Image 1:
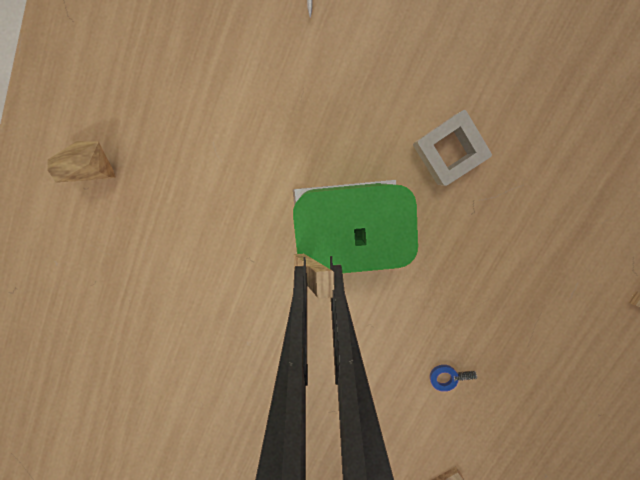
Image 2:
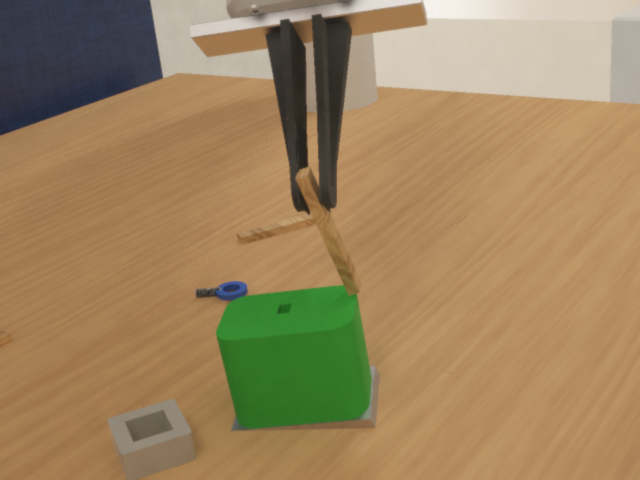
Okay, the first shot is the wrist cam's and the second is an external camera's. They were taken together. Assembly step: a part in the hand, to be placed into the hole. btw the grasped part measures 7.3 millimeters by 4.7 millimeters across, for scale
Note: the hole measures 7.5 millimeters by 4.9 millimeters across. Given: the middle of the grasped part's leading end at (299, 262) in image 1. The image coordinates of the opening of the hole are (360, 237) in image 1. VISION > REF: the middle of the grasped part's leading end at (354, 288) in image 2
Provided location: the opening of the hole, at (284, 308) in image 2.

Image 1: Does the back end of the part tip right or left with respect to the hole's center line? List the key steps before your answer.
Leading end at (299, 262)
50 mm back along its center line: (323, 283)
If it were straight, that would be at (290, 307)
The difference has a component of 33.4 px right
At about 3.59 px/mm, that's 33.4 / 3.59 = 9.3 mm
Its back end leans asin(9.3 / 50) = 11° that way, so its leading end points left
So: Right

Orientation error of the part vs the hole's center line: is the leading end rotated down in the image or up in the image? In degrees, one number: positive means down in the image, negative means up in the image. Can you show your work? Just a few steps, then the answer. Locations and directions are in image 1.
Leading end at (299, 262)
50 mm back along its center line: (323, 283)
If it were straight, that would be at (290, 307)
The difference has a component of 23.0 px up in the image
At about 3.41 px/mm, that's 23.0 / 3.41 = 6.7 mm
Its back end leans asin(6.7 / 50) = 8° that way, so its leading end points down in the image
So: 8

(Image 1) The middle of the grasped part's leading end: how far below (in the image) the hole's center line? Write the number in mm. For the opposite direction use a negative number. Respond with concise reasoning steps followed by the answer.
Leading end at (299, 262), hole at (360, 237)
Gap along the axis ≈ 1.0 mm
Pushed straight in, it lands at (299, 261)
Its miss has a component of 24.6 px down in the image
Scale that way ≈ 2.28 px/mm
Offset = 24.6 / 2.28 = 10.8 mm
So: 10.8
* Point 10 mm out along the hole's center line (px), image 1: (363, 241)
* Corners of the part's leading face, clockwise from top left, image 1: (293, 254), (304, 253), (305, 270), (294, 271)
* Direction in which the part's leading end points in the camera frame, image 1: [-0.20, -0.05, 0.98]
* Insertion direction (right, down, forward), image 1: [-0.01, -0.19, 0.98]
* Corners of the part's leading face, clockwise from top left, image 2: (350, 284), (361, 281), (359, 292), (348, 295)
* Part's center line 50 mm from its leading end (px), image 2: (305, 178)
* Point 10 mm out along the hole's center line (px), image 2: (279, 285)
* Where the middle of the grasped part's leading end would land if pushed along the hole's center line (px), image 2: (355, 291)

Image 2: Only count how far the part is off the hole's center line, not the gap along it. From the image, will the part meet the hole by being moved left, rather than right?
Yes

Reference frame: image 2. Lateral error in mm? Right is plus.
27.9 mm
